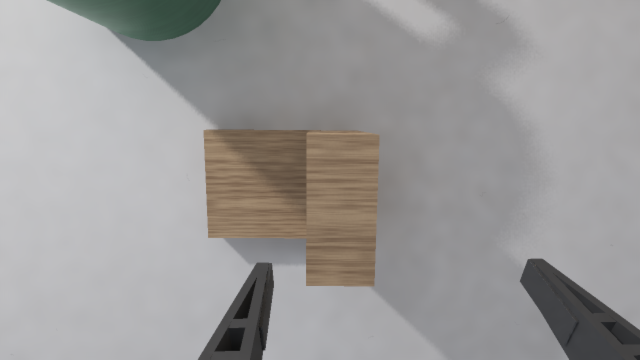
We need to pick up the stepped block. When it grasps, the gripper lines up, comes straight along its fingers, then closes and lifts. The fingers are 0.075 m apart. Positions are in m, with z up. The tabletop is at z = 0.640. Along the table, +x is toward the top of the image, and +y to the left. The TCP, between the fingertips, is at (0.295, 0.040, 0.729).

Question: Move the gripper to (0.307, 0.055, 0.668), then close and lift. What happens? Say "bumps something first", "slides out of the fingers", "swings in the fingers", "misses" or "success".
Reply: success

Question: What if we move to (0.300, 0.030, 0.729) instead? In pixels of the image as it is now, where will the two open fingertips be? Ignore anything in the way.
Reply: (304, 260) and (555, 256)

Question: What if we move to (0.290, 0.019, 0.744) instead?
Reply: (346, 318) and (633, 314)

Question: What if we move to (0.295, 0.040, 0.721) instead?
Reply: (276, 262) and (508, 259)

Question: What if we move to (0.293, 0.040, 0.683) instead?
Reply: (286, 232) and (460, 230)

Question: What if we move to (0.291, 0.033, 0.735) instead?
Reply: (292, 297) and (555, 293)

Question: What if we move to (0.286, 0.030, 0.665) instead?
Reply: (309, 236) and (465, 234)

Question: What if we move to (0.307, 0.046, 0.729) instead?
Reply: (251, 236) and (506, 232)

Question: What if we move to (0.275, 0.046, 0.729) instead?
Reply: (254, 335) and (497, 331)
